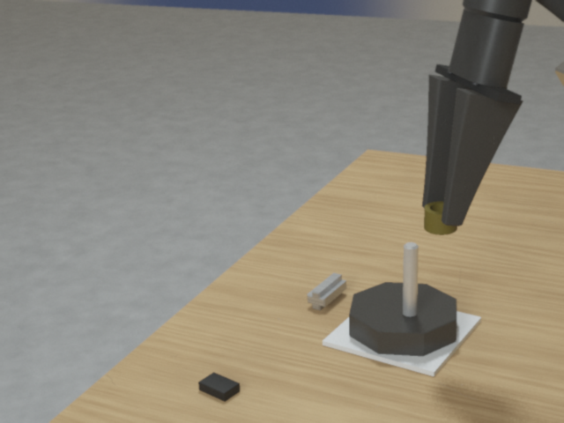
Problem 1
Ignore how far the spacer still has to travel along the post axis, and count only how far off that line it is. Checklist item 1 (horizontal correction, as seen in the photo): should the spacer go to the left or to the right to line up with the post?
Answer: Left

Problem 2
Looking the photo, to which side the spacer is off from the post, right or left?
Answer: Right

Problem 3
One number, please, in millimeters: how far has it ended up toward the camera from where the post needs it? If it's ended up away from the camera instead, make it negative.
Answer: +18 mm

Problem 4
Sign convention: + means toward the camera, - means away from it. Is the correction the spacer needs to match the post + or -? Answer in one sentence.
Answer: The correction is -.

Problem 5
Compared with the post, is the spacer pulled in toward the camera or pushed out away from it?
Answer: Pulled in
